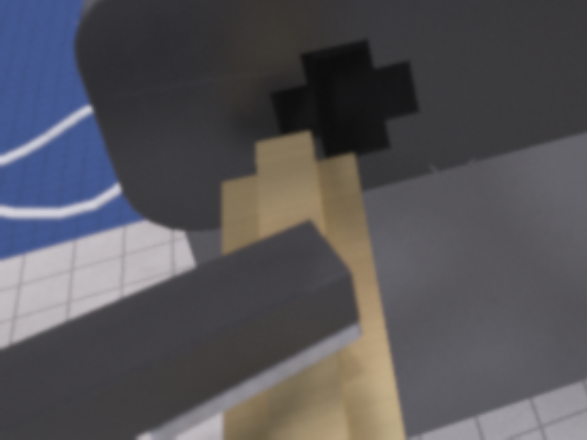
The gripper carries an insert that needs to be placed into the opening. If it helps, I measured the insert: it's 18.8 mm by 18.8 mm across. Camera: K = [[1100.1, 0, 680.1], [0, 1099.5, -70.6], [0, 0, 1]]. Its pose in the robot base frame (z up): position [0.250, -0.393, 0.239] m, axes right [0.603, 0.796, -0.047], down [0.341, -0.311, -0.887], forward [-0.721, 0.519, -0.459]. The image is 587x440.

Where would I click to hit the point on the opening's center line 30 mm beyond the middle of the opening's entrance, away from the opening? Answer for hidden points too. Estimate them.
(368, 223)
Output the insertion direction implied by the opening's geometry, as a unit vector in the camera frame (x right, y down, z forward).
[-0.35, -0.42, 0.84]
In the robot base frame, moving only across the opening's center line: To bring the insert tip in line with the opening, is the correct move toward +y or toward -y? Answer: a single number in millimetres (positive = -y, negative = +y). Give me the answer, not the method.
-9.5
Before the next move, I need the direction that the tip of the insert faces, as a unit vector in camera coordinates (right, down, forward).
[-0.35, -0.39, 0.85]
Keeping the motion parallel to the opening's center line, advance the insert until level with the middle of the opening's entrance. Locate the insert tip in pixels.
(290, 150)
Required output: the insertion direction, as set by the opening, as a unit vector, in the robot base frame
[-0.96, 0.29, 0.00]
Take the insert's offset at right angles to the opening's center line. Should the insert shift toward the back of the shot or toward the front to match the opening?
Toward the front
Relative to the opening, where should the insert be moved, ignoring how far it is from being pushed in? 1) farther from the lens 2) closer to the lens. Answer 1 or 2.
2
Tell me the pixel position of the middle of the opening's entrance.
(346, 102)
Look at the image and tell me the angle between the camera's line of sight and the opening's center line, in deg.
34
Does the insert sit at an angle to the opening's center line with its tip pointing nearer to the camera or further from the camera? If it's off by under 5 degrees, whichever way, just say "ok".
ok
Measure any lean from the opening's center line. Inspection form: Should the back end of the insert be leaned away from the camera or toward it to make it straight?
The back end should be leaned 2° away from the camera.
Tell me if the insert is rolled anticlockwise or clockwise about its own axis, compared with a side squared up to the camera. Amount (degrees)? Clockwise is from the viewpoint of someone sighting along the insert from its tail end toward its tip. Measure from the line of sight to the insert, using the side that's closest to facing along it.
5 degrees anticlockwise
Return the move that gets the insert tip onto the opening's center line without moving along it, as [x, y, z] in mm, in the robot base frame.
[2.8, 9.5, 6.3]
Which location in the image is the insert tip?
(293, 185)
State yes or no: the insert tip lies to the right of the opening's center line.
no
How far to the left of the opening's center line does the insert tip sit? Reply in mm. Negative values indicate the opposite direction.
9.4
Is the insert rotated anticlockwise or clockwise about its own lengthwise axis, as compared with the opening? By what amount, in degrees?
2 degrees clockwise
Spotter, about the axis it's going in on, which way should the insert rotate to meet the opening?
Counterclockwise
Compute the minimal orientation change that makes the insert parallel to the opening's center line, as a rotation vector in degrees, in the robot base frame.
[0, 1, 0]
